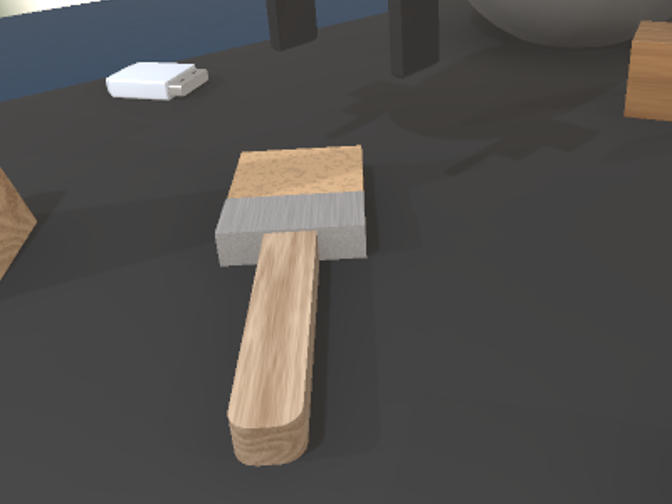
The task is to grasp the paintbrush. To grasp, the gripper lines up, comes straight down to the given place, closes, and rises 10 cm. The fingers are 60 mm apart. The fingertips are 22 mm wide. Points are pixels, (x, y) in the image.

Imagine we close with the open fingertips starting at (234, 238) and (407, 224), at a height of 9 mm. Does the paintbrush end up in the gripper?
No.
